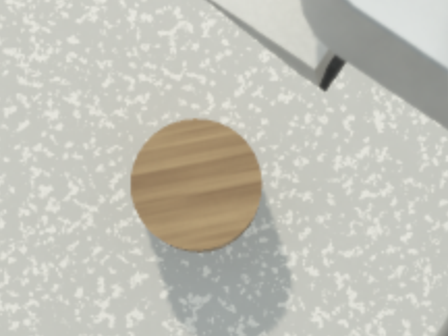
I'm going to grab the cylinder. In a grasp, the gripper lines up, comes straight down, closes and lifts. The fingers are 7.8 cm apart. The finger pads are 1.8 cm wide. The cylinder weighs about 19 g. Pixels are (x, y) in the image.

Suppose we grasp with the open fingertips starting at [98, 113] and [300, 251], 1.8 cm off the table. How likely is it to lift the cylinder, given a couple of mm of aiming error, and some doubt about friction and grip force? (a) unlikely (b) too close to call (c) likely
c
